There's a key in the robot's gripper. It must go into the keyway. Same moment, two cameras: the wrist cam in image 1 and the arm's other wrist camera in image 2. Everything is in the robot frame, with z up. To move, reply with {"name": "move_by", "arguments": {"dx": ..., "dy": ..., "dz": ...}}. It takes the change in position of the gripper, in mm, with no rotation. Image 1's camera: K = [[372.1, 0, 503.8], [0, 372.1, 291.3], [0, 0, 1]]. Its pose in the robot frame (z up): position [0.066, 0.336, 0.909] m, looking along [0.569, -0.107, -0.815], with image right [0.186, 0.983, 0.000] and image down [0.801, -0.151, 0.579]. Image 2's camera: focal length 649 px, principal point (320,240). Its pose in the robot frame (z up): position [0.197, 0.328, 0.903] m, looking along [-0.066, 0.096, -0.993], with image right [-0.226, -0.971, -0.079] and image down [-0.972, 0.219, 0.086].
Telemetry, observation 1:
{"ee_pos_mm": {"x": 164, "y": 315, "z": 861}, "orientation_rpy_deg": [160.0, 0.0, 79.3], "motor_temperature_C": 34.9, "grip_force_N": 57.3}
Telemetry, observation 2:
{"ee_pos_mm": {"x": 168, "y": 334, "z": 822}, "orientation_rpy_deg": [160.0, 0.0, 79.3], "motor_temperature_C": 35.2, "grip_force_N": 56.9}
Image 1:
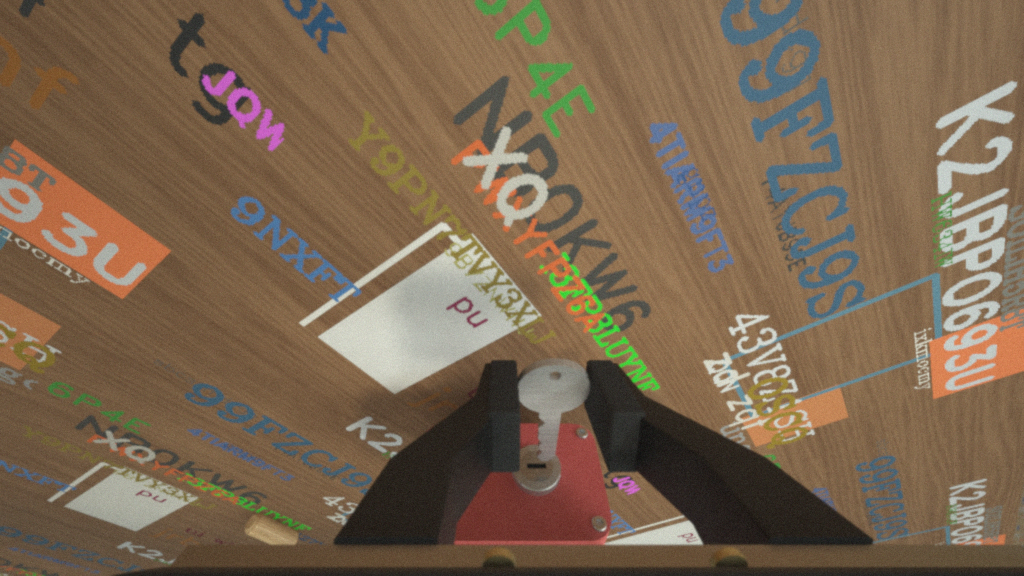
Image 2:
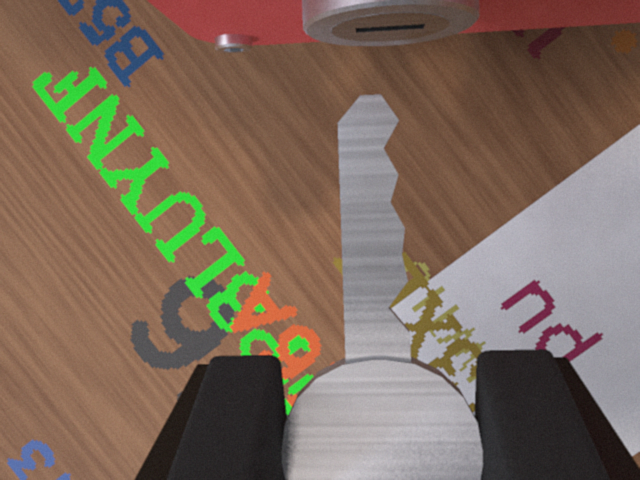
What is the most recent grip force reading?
56.9 N
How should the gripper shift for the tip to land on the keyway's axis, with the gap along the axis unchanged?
{"name": "move_by", "arguments": {"dx": 0, "dy": -2, "dz": -1}}
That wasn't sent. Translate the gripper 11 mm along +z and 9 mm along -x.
{"name": "move_by", "arguments": {"dx": -9, "dy": 0, "dz": 11}}
